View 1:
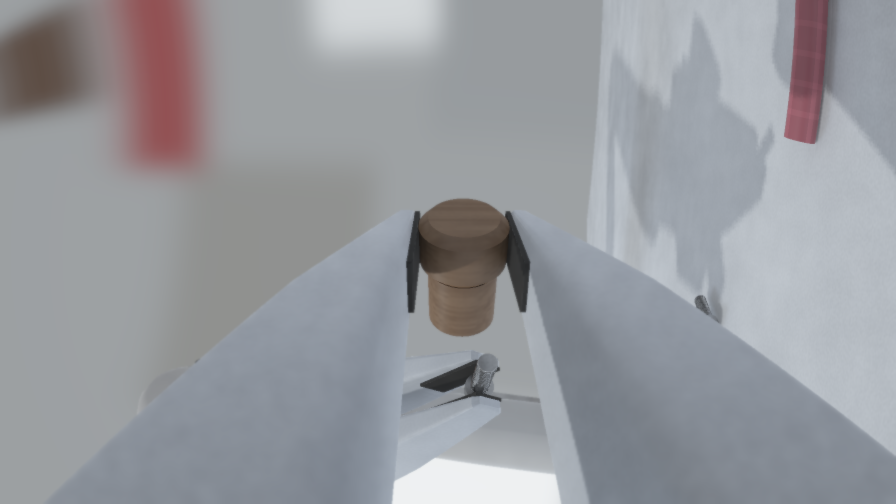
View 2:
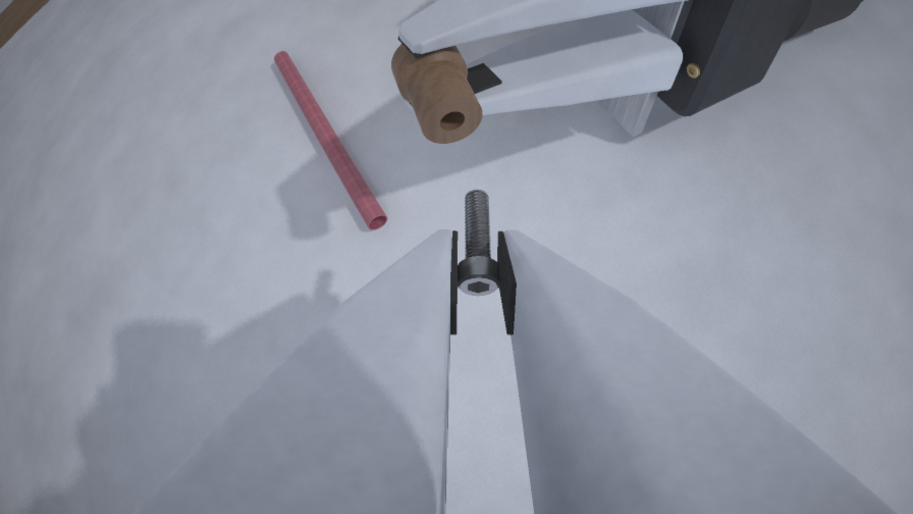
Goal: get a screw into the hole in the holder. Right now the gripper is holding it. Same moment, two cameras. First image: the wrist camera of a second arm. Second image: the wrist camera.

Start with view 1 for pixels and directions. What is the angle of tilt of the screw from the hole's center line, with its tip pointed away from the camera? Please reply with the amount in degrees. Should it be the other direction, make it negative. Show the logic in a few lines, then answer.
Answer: Tip at (487, 362)
20 mm back along its center line: (478, 390)
If it were straight, that would be at (483, 410)
The difference has a component of 18.3 px away from the camera
At about 2.99 px/mm, that's 18.3 / 2.99 = 6.1 mm
Its back end leans asin(6.1 / 20) = 18° that way, so its tip points toward the camera
Answer: -18
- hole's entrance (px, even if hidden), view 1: (461, 313)
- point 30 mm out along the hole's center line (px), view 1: (458, 397)
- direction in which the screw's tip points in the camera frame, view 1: [0.06, -0.58, -0.82]
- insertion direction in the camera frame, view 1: [0.01, -0.80, -0.60]
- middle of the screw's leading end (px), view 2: (476, 196)
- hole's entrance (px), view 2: (452, 121)
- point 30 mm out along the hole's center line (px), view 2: (502, 235)
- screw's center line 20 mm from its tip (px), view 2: (478, 282)
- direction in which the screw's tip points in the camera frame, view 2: [0.01, -0.85, 0.53]
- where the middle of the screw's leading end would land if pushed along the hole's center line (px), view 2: (453, 141)
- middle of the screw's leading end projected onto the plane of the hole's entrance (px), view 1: (492, 313)

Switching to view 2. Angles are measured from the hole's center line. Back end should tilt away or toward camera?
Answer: away

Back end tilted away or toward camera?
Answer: toward
